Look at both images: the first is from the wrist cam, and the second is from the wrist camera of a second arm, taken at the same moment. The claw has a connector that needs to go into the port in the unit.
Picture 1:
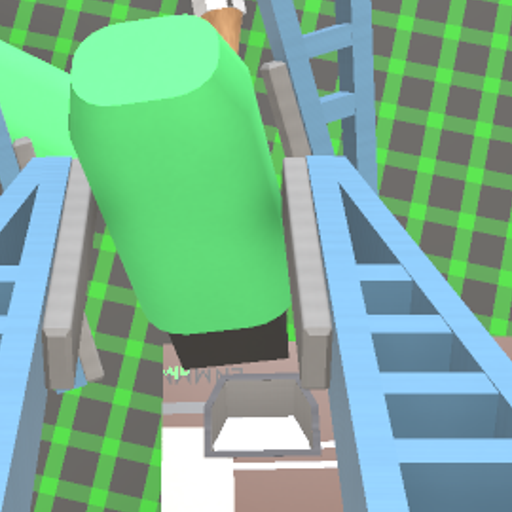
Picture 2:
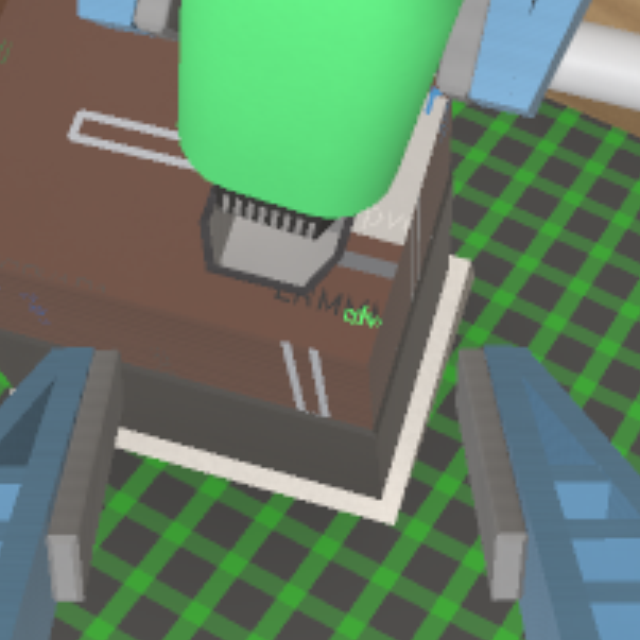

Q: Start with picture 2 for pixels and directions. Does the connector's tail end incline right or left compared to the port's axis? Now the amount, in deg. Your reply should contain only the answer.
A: 8° right
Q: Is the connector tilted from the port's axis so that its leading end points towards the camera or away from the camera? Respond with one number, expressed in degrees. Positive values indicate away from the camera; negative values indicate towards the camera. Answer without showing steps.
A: +5
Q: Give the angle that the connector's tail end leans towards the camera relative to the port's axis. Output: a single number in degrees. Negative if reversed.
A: +5
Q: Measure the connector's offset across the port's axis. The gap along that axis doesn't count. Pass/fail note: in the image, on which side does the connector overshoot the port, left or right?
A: Right
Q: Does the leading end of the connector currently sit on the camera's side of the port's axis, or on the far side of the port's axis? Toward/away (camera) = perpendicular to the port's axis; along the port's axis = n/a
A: camera's side
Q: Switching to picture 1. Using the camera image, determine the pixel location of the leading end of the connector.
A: (235, 329)
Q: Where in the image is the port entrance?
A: (261, 414)
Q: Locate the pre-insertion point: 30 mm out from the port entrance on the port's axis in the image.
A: (259, 275)
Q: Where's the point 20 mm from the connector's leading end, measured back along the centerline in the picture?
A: (200, 226)
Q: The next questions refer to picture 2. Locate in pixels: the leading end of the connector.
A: (283, 175)
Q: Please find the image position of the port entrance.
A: (274, 228)
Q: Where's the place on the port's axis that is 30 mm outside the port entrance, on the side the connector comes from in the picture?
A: (241, 76)
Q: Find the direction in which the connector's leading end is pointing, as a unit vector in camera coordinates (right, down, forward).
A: [-0.08, 0.24, 0.97]
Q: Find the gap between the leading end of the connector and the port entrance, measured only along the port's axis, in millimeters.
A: 16.9
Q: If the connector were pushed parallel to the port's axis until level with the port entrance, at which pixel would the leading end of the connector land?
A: (297, 251)
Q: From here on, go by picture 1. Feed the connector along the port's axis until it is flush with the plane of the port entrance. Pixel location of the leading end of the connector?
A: (238, 403)
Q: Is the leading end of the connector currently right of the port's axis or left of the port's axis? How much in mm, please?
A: 2.8 mm left
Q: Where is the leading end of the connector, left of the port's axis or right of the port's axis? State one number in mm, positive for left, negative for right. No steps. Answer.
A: +2.8
